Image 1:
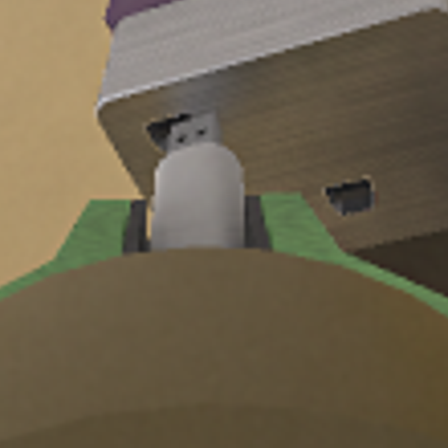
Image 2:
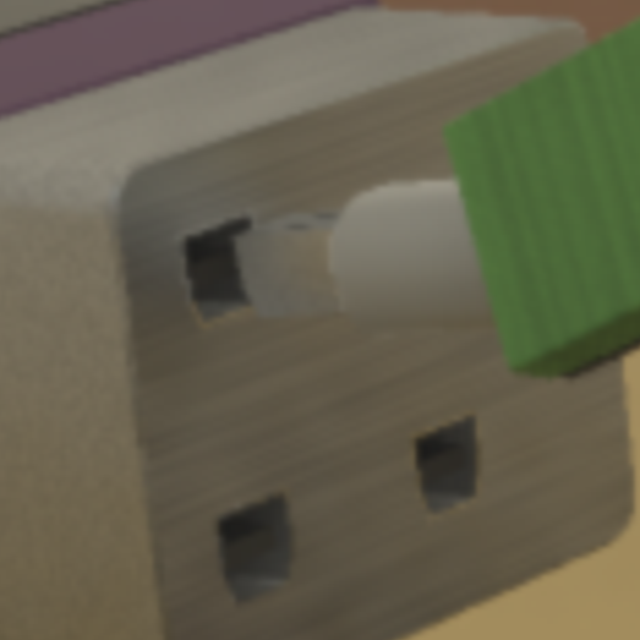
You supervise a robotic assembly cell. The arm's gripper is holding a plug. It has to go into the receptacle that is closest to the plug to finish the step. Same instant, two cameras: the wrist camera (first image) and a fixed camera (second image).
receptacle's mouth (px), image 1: (173, 134)
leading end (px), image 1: (199, 135)
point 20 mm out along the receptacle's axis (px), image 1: (163, 214)
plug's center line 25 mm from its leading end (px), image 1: (198, 222)
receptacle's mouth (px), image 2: (221, 270)
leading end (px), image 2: (268, 267)
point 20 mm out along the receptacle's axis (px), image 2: (399, 289)
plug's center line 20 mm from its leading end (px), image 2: (457, 254)
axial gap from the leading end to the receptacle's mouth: 0.9 mm
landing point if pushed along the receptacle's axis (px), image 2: (260, 266)
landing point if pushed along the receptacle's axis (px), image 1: (200, 131)
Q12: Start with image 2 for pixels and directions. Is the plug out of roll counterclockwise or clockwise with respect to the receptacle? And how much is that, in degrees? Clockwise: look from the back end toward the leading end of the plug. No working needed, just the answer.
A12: 0 degrees
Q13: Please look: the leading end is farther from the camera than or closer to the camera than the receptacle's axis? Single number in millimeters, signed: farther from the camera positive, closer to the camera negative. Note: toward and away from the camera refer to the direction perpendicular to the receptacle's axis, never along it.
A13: 4.7
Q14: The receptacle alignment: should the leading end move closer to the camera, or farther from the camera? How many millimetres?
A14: closer, 4.7 mm
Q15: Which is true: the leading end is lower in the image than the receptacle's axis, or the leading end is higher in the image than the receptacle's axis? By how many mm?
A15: higher, 0.7 mm
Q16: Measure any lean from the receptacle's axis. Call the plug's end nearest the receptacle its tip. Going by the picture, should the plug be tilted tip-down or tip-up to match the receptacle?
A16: tip-up
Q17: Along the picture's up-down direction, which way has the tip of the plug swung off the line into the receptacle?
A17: Downward
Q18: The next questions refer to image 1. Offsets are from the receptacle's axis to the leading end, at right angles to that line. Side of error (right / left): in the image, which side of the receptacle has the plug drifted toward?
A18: Right
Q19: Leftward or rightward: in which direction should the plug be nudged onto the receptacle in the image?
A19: Leftward
